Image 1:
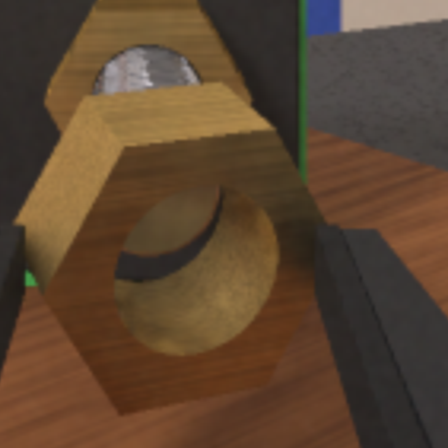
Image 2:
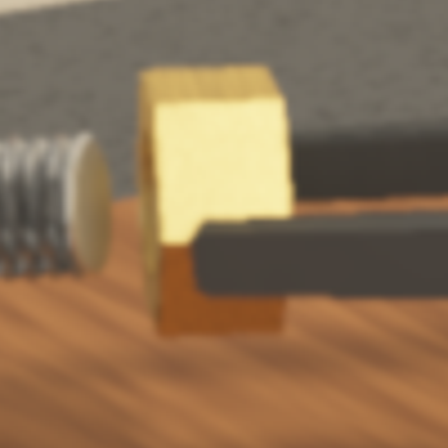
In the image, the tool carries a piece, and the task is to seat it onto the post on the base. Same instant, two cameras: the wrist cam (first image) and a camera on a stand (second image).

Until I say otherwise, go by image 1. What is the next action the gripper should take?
Tilt the piece's back end 18° left and 7° towards the camera, pivoting on its leading end. Then guide it straight on.
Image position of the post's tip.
(150, 187)
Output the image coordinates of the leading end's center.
(151, 206)
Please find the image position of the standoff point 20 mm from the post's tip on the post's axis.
(151, 261)
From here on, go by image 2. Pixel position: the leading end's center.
(148, 203)
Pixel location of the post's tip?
(94, 206)
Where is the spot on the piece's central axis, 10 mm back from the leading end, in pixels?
(241, 200)
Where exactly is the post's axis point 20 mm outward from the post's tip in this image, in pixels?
(276, 197)
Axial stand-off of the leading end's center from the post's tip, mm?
5.9 mm
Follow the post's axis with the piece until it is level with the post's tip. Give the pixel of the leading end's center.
(94, 206)
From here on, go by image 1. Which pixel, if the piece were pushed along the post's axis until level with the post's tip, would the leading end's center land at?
(150, 187)
